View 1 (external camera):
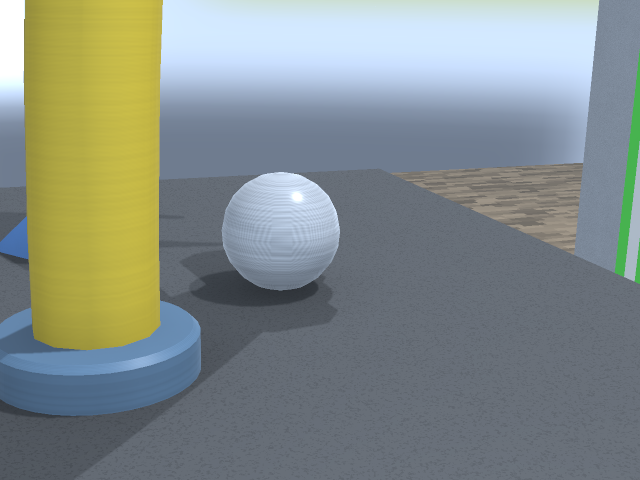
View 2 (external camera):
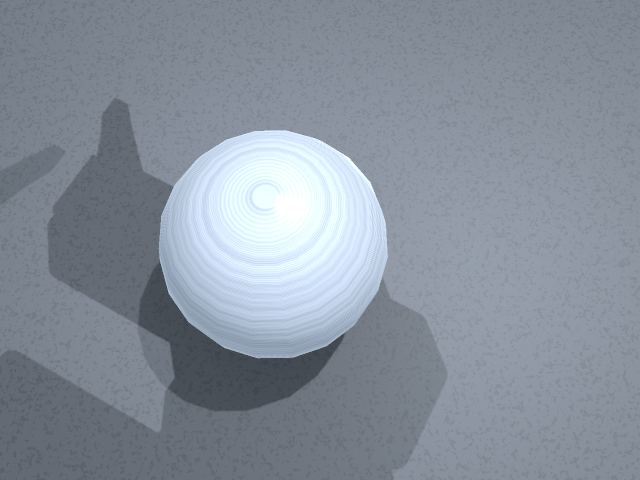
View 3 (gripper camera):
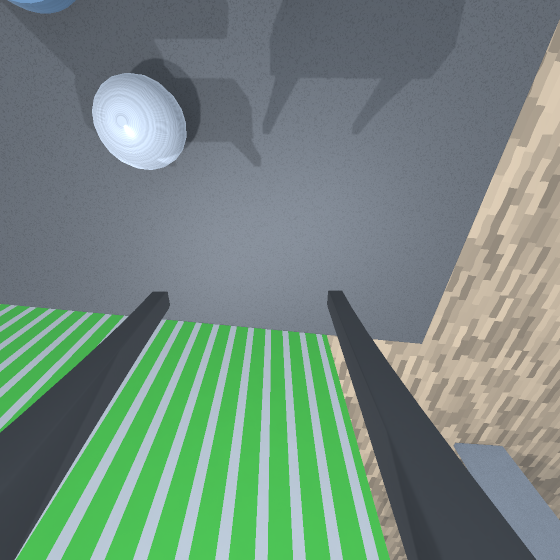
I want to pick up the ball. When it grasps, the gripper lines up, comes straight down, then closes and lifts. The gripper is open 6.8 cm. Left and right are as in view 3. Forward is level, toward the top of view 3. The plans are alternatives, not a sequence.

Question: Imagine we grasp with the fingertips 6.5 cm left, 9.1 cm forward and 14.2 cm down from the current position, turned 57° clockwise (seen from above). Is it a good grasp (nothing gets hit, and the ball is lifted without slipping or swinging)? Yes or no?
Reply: No

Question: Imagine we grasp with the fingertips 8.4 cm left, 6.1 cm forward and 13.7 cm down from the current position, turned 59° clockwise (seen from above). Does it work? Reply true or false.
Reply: false
